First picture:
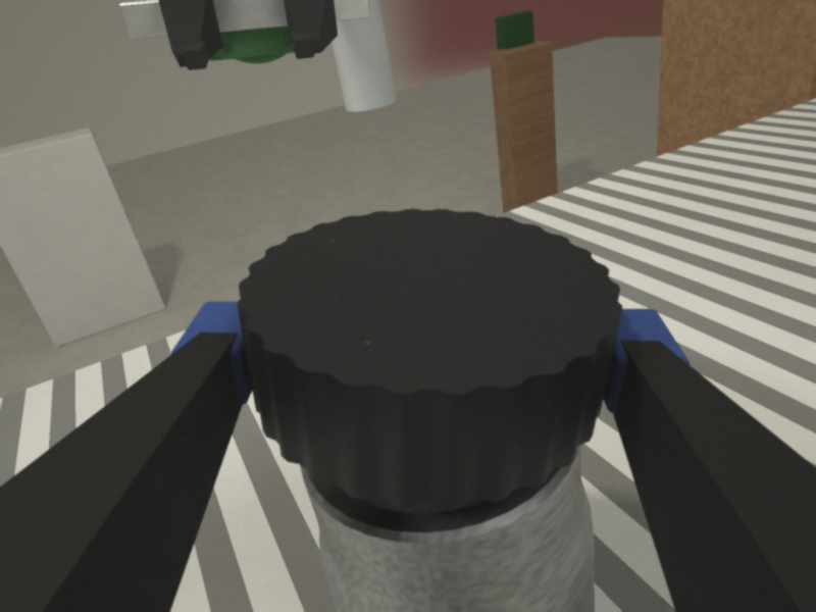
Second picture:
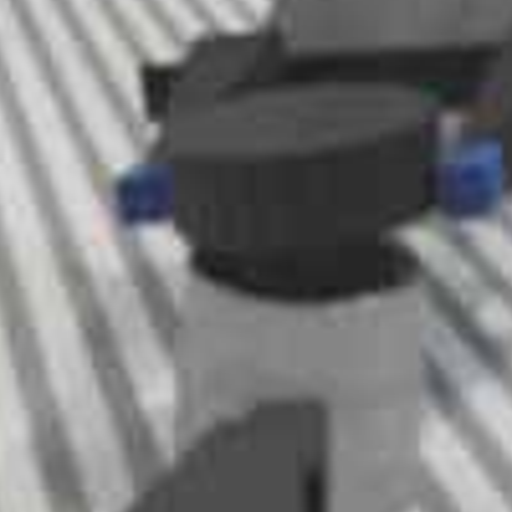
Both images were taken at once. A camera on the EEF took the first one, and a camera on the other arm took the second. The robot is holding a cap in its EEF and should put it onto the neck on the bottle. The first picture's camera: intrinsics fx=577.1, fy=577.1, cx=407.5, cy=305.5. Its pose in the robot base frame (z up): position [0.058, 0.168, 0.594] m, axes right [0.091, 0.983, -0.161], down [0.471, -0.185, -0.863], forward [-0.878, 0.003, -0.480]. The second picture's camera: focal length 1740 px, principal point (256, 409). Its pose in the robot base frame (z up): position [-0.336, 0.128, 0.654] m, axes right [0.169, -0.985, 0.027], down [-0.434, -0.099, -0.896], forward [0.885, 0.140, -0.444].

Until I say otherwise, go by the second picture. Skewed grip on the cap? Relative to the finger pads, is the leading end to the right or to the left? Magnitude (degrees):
0°

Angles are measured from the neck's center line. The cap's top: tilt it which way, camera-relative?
Toward the camera.

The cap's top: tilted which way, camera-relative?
Away from the camera.

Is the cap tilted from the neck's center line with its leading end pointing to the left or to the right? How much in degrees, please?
right, 9°

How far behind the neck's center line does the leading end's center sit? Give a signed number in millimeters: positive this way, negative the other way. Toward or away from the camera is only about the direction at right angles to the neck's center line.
0
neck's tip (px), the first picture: (435, 421)
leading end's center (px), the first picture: (426, 373)
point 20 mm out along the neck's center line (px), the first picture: (417, 321)
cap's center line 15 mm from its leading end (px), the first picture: (427, 292)
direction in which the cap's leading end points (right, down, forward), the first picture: [0.00, 0.86, 0.51]
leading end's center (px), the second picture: (307, 208)
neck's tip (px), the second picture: (304, 257)
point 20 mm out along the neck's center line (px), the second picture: (308, 160)
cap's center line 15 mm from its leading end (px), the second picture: (298, 132)
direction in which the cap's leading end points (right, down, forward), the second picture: [0.12, 0.92, 0.38]
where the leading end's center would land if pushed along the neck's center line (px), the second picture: (305, 257)
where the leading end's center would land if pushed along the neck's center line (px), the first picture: (435, 421)
